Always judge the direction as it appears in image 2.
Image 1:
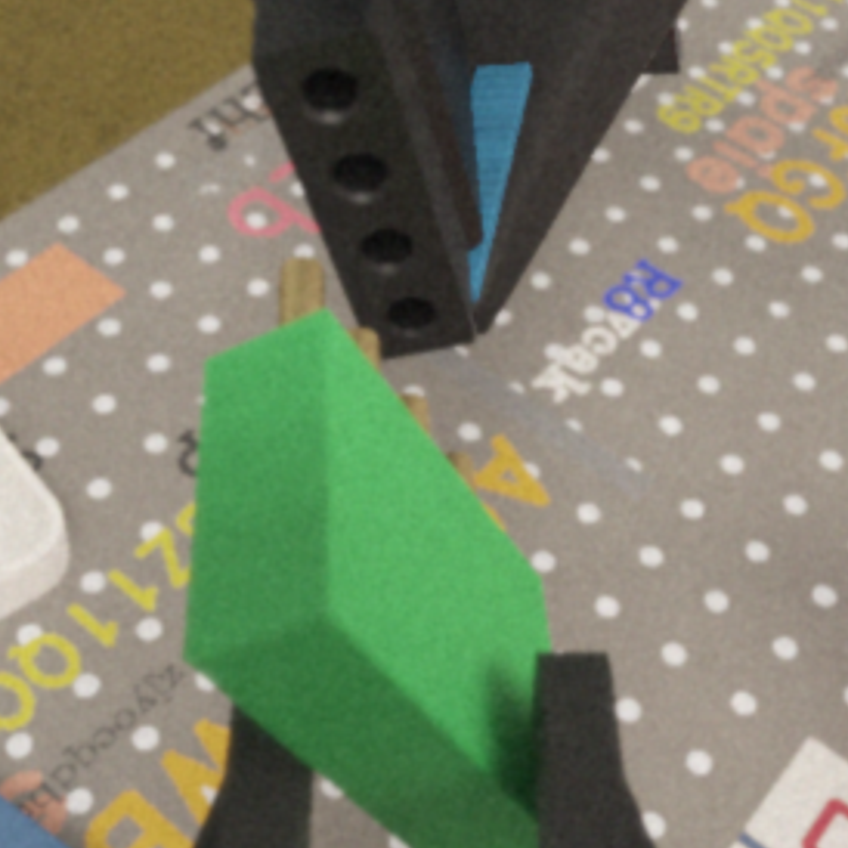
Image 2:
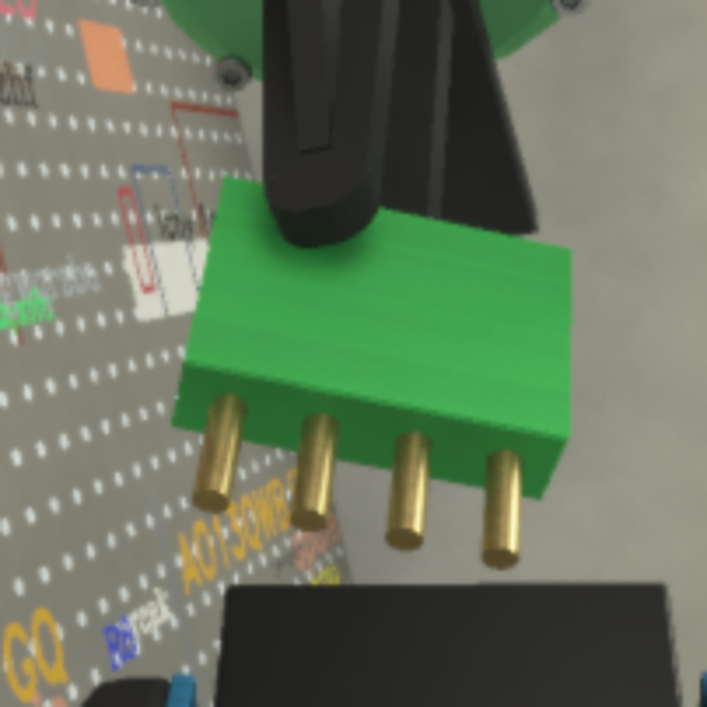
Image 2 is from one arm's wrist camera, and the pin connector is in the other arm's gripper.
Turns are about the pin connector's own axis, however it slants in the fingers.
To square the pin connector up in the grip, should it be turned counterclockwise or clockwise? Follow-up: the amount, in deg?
28° counterclockwise

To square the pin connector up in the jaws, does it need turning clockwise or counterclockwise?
counterclockwise
